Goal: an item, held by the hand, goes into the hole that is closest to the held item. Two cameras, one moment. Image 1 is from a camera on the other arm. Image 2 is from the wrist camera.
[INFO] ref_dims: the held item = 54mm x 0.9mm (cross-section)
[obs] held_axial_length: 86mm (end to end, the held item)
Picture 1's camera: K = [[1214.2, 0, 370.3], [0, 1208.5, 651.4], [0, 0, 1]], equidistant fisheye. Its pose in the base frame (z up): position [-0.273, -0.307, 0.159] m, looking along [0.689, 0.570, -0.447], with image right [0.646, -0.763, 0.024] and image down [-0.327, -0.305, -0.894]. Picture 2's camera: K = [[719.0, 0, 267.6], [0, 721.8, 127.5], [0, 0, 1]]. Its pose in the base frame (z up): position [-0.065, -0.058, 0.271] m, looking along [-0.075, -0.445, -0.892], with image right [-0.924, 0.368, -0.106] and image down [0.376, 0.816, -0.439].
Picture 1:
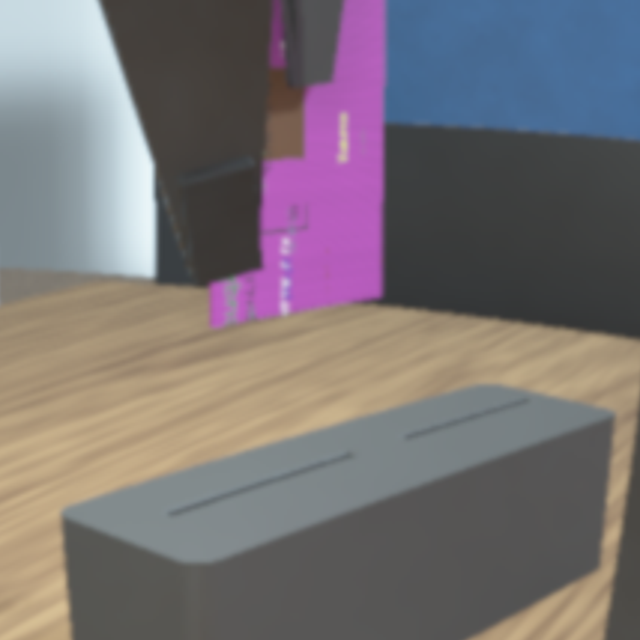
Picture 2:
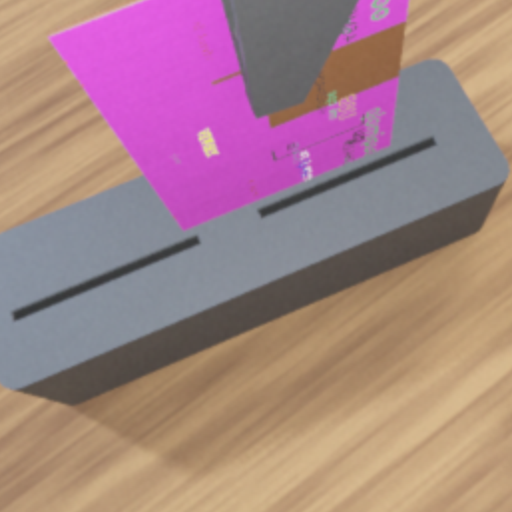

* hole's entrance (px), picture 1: (266, 480)
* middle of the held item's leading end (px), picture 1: (301, 311)
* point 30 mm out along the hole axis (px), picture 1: (265, 345)
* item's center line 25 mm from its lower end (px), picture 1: (300, 200)
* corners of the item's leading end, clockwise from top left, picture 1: (214, 326), (374, 297), (377, 298), (217, 327)
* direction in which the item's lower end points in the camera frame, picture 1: [-0.01, 0.90, 0.44]
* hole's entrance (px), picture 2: (348, 176)
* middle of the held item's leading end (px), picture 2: (287, 186)
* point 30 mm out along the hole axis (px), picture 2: (347, 131)
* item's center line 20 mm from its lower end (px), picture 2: (280, 154)
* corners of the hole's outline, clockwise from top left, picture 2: (258, 209), (433, 136), (437, 143), (261, 217)
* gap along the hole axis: 33.5 mm
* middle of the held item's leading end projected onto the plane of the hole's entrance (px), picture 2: (297, 230)
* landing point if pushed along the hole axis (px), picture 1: (300, 452)
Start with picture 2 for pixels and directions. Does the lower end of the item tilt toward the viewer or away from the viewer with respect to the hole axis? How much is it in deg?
1° away
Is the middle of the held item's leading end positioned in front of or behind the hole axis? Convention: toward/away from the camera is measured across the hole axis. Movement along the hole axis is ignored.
in front
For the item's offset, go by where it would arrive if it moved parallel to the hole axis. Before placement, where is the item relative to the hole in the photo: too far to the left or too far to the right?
It's too far to the left.
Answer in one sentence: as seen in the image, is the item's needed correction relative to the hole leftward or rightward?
Its needed correction is rightward.
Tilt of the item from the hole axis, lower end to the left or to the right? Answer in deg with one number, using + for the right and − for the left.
0
